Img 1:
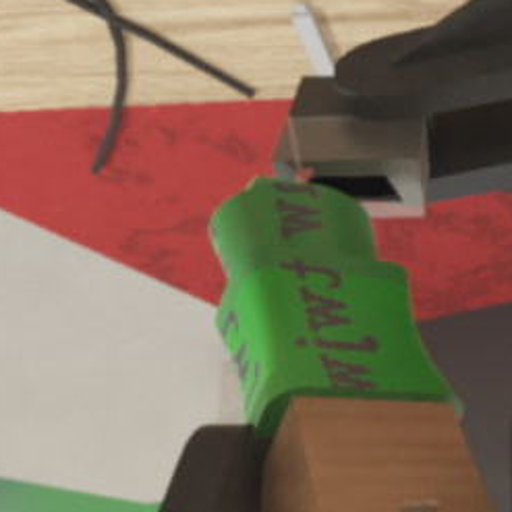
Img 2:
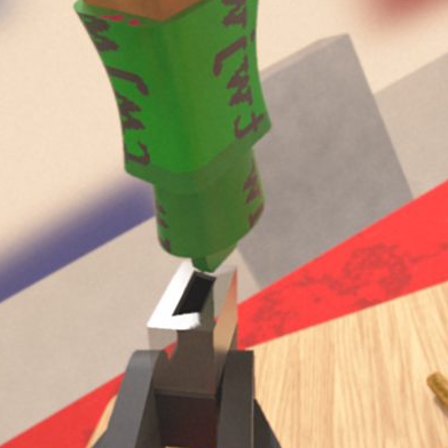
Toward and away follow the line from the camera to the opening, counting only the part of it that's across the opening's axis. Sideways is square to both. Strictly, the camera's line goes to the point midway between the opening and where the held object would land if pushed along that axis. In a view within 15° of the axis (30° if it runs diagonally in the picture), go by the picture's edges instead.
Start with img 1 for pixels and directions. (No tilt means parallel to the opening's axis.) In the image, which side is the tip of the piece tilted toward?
Left
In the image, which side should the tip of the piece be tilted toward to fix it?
Right
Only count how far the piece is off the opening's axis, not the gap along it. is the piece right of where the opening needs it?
no
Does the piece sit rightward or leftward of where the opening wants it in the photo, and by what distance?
Leftward, 8.5 mm
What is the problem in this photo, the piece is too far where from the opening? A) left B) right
A
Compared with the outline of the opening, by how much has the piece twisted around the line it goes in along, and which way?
Clockwise, 26°.
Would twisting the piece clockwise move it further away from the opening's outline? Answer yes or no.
Yes
